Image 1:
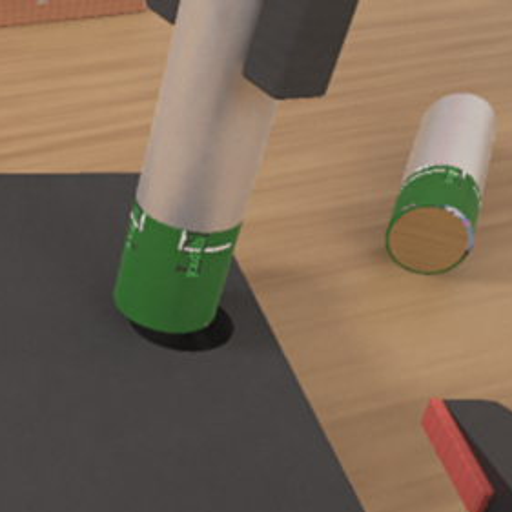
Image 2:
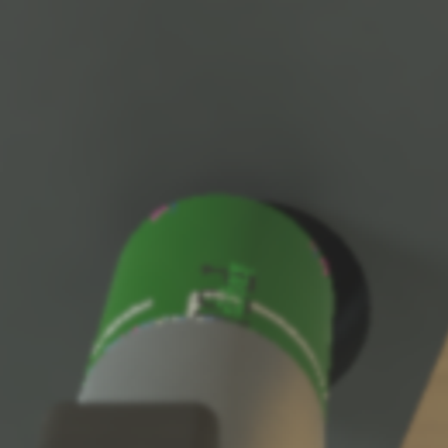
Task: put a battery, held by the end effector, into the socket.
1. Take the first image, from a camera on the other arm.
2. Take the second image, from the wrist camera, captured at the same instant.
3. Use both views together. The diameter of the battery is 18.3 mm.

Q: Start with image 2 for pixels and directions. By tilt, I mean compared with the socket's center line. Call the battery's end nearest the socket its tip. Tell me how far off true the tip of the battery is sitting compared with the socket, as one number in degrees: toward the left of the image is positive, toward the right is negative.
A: 2°

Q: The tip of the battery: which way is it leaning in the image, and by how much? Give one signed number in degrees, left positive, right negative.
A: 2°

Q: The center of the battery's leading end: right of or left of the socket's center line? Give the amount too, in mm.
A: Left, 3 mm

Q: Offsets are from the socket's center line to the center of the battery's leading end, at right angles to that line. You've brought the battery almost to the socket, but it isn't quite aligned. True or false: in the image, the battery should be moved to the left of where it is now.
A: False

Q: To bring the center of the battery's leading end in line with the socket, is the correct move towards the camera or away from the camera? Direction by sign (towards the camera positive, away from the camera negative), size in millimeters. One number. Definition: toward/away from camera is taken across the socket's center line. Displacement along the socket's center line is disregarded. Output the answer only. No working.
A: -2

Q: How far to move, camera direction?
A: 2 mm away from the camera.
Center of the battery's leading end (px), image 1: [163, 304]
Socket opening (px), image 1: [180, 320]
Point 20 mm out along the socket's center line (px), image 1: [203, 224]
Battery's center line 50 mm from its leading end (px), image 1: [235, 34]
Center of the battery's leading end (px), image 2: [223, 298]
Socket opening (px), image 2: [260, 309]
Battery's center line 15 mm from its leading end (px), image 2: [208, 390]
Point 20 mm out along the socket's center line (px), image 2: [235, 430]
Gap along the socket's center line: 3 mm
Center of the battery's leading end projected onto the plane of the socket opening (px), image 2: [227, 284]
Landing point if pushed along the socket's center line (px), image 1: [161, 316]
